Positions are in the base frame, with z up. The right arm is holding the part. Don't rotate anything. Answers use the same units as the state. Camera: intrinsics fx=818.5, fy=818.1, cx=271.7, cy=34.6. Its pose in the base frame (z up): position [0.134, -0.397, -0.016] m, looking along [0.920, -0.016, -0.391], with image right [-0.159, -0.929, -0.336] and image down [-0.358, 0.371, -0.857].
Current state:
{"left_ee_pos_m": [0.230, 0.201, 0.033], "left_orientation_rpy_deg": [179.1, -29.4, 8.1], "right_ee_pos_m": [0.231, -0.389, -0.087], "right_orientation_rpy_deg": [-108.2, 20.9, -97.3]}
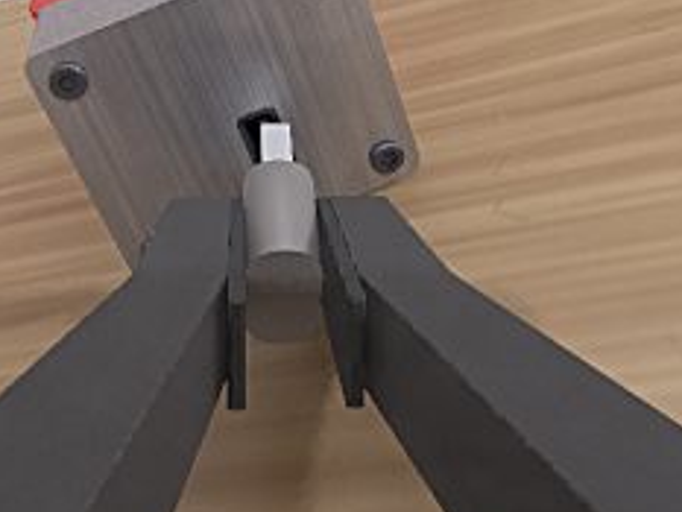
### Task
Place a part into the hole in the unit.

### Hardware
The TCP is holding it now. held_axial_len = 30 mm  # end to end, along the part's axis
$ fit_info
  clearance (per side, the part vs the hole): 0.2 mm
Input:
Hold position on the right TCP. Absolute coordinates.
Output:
[0.231, -0.389, -0.087]
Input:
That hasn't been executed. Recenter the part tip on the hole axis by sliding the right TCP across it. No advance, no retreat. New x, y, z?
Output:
[0.231, -0.388, -0.087]
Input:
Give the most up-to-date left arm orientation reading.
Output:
[179.1, -29.4, 8.1]
